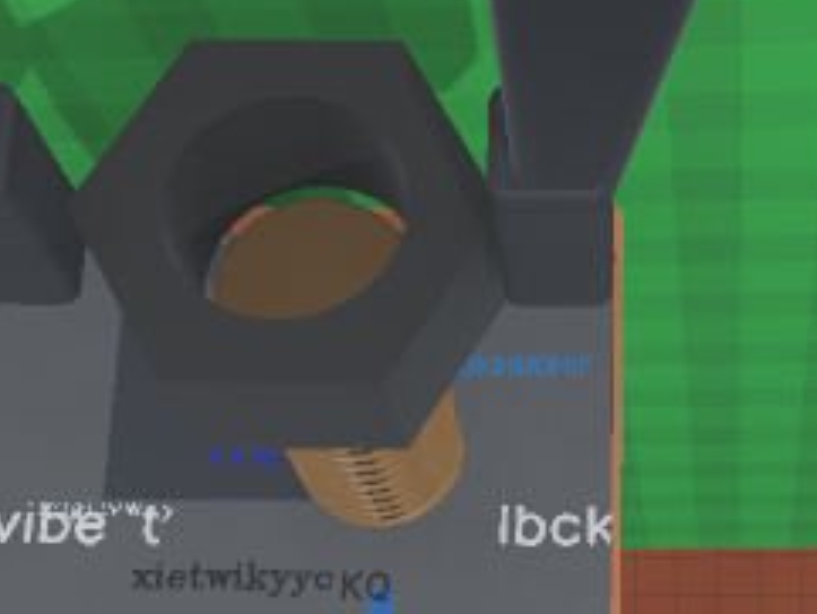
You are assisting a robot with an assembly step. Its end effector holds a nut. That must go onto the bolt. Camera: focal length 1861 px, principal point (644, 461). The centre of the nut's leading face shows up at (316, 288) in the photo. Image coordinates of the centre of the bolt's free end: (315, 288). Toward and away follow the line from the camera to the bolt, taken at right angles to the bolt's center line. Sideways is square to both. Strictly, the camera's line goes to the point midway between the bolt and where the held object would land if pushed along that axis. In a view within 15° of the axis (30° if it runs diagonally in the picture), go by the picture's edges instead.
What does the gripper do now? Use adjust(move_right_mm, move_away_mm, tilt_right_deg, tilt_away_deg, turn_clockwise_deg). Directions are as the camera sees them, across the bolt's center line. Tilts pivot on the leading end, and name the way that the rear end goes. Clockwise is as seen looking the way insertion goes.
adjust(-0.1, 0.1, 0, 0, 0)
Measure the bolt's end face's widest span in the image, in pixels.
195 px
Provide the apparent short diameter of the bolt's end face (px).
175 px
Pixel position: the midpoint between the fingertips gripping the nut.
(296, 256)
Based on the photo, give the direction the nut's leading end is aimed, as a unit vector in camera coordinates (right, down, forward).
[-0.01, 0.32, 0.95]
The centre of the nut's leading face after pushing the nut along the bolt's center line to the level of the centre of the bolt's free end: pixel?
(317, 289)
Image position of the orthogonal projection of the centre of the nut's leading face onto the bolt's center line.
(315, 287)
